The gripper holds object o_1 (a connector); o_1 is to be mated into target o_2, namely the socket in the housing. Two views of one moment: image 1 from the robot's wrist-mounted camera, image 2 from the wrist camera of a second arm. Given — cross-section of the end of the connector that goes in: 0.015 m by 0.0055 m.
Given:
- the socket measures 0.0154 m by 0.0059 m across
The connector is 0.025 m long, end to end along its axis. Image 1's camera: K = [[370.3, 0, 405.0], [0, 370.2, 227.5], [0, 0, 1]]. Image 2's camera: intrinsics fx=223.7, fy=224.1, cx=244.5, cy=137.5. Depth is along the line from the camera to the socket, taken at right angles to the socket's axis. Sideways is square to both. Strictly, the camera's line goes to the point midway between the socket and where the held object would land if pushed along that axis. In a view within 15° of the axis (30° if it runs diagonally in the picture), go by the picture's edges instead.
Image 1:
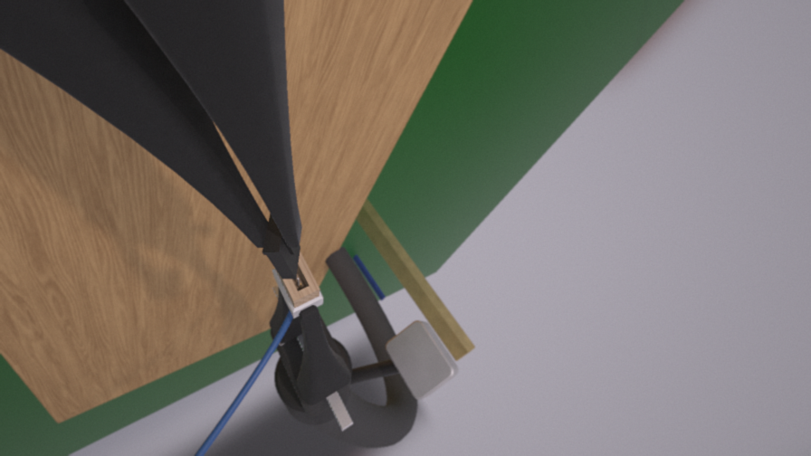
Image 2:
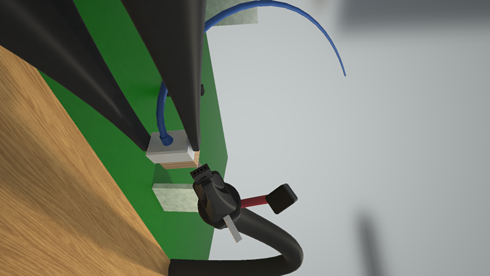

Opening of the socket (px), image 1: (296, 275)
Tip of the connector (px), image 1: (292, 263)
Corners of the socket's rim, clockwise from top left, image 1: (284, 264), (295, 259), (309, 285), (297, 291)
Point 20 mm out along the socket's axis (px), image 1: (295, 258)
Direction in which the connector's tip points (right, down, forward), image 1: [0.00, 0.53, 0.85]
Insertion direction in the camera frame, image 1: [-0.22, 0.47, 0.86]
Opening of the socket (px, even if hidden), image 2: (182, 159)
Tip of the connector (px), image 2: (199, 170)
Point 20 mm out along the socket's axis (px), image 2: (192, 171)
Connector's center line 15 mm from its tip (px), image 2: (202, 175)
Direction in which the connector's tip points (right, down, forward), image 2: [0.02, -0.40, -0.91]
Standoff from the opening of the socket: 26 mm
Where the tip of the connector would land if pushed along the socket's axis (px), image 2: (188, 155)
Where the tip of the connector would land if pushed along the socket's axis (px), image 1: (294, 283)
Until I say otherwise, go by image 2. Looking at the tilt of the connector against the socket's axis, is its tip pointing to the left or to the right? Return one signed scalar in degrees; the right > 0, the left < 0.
1
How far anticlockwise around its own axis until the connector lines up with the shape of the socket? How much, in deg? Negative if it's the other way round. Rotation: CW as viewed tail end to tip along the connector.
31
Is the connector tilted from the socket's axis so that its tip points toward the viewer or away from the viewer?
Toward
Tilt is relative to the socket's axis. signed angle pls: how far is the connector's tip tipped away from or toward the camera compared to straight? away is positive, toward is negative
-13°
